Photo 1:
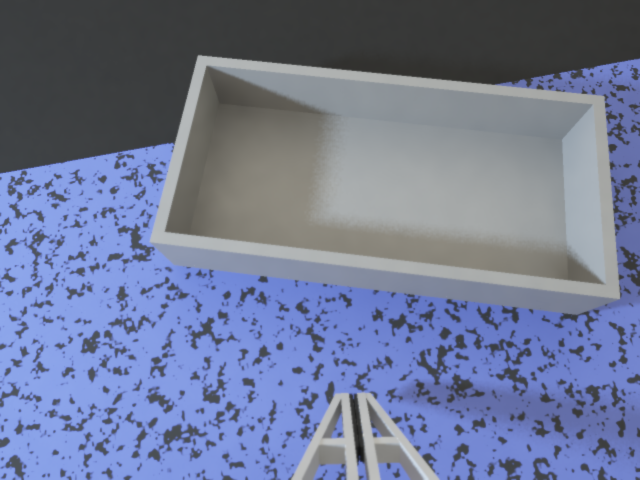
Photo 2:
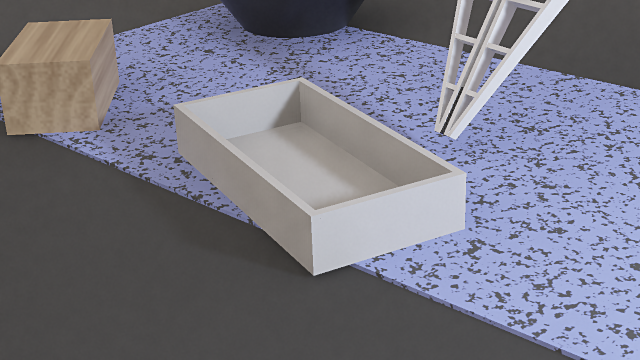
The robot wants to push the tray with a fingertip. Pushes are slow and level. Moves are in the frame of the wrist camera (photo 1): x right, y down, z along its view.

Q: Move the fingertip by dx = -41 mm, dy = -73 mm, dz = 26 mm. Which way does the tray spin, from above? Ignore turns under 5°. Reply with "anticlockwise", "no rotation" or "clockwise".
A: clockwise

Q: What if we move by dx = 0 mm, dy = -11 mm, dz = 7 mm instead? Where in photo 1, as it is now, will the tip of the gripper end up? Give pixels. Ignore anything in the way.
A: (351, 361)
